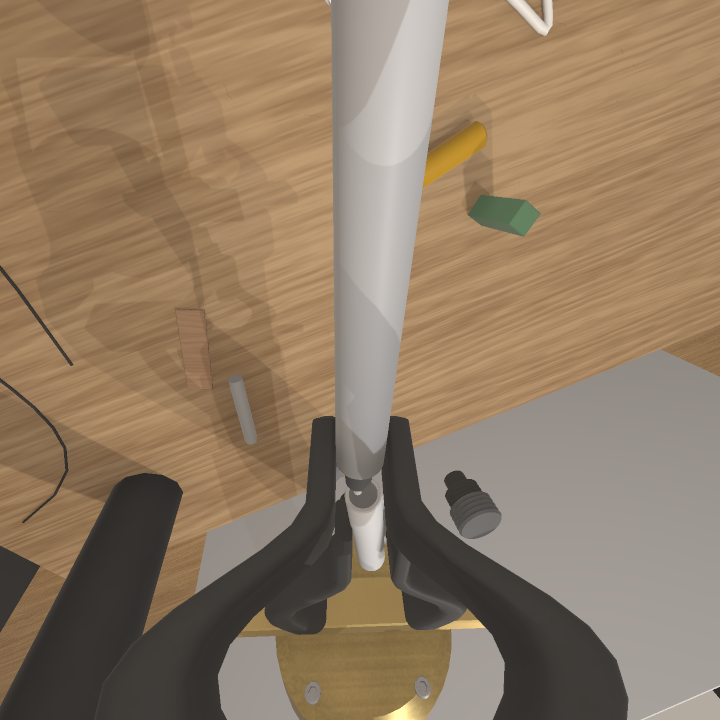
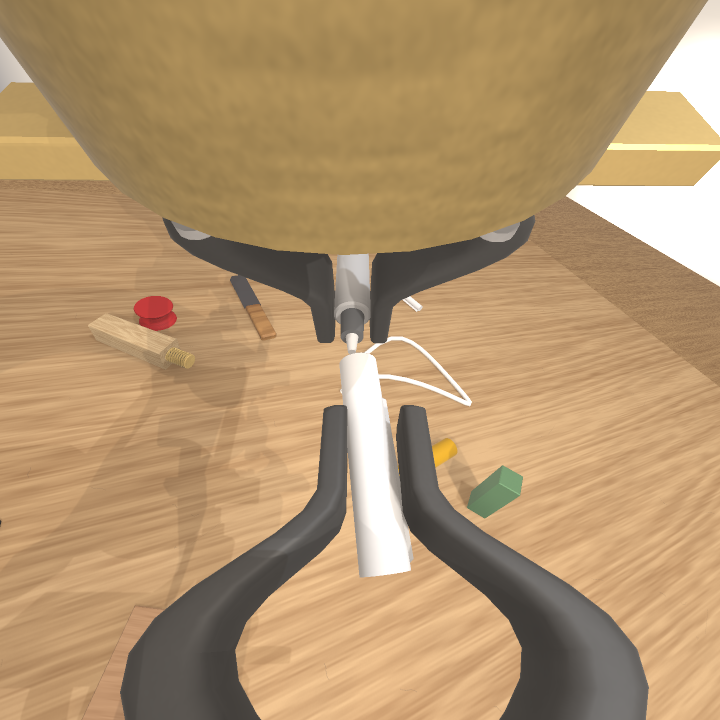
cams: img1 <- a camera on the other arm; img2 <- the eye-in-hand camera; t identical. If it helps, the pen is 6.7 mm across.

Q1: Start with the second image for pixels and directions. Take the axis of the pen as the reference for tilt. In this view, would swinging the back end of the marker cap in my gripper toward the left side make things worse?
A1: No
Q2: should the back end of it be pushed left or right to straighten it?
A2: left
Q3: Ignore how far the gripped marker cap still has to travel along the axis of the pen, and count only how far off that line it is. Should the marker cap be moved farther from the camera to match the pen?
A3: No
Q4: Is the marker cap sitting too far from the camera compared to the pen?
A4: Yes
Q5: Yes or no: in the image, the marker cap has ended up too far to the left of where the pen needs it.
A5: No
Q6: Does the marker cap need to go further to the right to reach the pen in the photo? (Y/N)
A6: N
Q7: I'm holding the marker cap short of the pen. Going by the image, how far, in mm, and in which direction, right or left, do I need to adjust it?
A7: 1 mm, left
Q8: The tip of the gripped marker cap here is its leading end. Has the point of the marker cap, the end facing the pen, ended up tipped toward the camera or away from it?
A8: Toward the camera
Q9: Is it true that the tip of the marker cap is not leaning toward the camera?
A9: No
